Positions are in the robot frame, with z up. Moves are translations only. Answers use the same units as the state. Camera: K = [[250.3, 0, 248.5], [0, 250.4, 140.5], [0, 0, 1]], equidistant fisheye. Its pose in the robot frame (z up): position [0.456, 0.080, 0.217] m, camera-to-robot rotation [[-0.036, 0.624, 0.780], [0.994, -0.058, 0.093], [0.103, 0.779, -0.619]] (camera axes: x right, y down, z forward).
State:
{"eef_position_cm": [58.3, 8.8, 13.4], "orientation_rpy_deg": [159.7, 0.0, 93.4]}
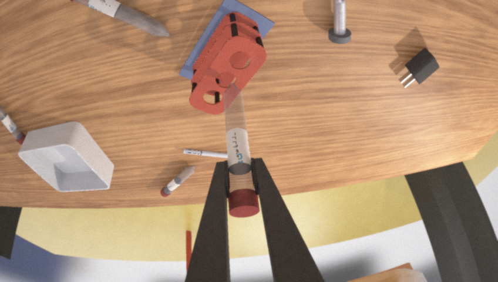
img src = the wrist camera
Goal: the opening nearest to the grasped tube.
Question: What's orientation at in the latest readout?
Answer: [159.7, 0.0, 93.4]
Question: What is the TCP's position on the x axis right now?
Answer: 58.3
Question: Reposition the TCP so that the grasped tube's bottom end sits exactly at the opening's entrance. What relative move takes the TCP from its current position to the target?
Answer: [-0.2, -0.5, -0.4]
